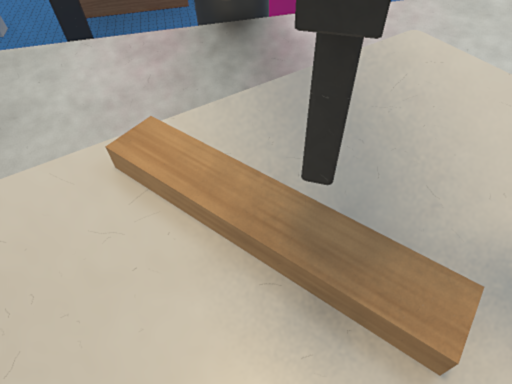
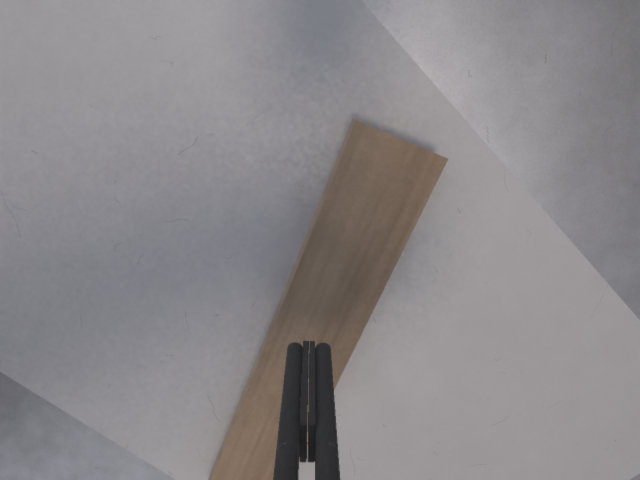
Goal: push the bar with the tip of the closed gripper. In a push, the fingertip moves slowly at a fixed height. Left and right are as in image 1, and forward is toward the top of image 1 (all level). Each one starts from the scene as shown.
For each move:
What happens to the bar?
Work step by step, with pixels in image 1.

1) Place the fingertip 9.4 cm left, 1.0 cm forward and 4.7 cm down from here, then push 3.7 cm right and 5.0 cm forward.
Center of mass: (260, 214)
Path: (143, 219) to (214, 157)
Looking along the push, its line passes 5.4 cm left of the center of mass.
Pushing on the left turns it clockwise.
Answer: It slides, and turns clockwise by about 25° (seen from above).

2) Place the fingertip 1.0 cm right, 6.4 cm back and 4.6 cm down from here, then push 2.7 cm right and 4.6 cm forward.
Center of mass: (260, 214)
Path: (348, 356) to (386, 260)
Looking along the push, its line passes 6.9 cm right of the center of mass.
Pushing on the right turns it counterclockwise.
Answer: It slides, and turns counterclockwise by about 20° (seen from above).

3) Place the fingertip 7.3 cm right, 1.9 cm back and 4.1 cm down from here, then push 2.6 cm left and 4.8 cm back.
Center of mass: (260, 214)
Path: (462, 255) to (443, 360)
Looking along the push, its line passes 10.2 cm left of the center of mass.
Pushing on the left turns it clockwise.
Answer: It slides, and turns clockwise by about 20° (seen from above).

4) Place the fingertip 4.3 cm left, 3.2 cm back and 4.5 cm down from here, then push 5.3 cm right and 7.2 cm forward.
Center of mass: (260, 214)
Path: (226, 286) to (319, 176)
Looking along the push, its line passes 1.2 cm right of the center of mass.
Pushing on the right turns it counterclockwise.
Answer: It slides, and turns counterclockwise by about 35° (seen from above).

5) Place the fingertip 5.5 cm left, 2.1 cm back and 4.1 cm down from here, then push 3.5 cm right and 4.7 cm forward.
Center of mass: (260, 214)
Path: (203, 262) to (270, 189)
Looking along the push, its line passes 0.5 cm left of the center of mass.
Pushing on the left turns it clockwise.
Answer: It slides, and turns clockwise by about 15° (seen from above).

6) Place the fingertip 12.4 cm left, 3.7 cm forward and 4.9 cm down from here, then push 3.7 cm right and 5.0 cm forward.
Center of mass: (260, 214)
Path: (105, 188) to (175, 135)
Looking along the push, its line passes 9.4 cm left of the center of mass.
Pushing on the left turns it clockwise.
Answer: It slides, and turns clockwise by about 20° (seen from above).

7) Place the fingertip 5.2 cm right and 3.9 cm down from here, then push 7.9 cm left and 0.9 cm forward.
Center of mass: (260, 214)
Path: (408, 222) to (258, 210)
Looking along the push, its line passes 0.1 cm left of the center of mass.
The fingertip meets that side 60° from head-on, so it slides along it, and the force ends up left of the center of mass.
That turns it clockwise.
Answer: It slides, and turns clockwise by about 10° (seen from above).

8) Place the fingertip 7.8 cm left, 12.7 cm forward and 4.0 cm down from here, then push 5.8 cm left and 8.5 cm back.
Center of mass: (260, 214)
Path: (192, 91) to (82, 172)
Looking along the push, its line passes 10.8 cm right of the center of mass.
Pushing on the right turns it counterclockwise.
Answer: It slides, and turns counterclockwise by about 25° (seen from above).
